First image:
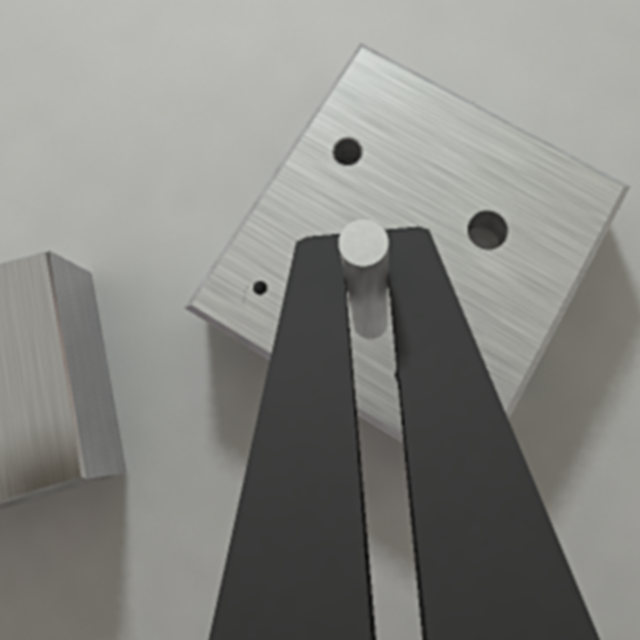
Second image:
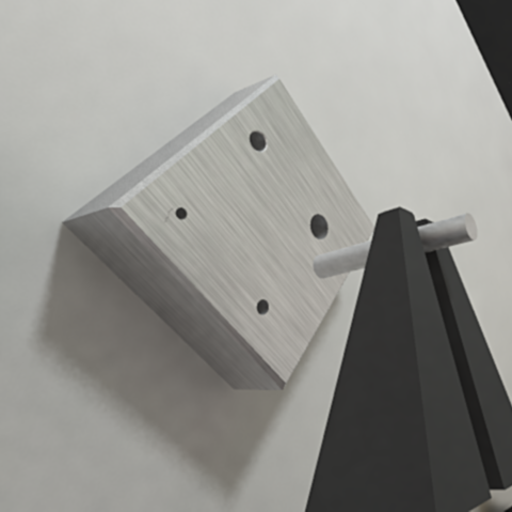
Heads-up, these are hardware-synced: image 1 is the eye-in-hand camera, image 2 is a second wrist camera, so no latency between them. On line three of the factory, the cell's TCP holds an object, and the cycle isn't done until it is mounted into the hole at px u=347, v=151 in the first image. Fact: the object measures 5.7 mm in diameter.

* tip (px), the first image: (370, 322)
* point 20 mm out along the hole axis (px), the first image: (341, 114)
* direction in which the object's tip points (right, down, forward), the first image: [0.00, 0.38, 0.92]
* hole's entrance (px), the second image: (258, 141)
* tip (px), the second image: (321, 266)
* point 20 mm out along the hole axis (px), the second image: (309, 123)
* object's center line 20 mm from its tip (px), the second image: (390, 248)
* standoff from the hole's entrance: 25.4 mm
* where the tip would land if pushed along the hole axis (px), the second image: (249, 277)
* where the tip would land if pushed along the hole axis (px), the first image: (373, 339)
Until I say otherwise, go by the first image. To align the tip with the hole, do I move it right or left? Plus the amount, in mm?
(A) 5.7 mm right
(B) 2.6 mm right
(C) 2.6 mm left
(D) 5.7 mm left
D
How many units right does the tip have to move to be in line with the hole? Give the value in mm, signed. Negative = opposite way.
-5.7
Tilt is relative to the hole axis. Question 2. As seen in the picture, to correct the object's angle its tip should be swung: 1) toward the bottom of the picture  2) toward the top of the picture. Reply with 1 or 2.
2
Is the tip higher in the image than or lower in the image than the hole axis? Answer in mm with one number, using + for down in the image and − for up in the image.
38.6
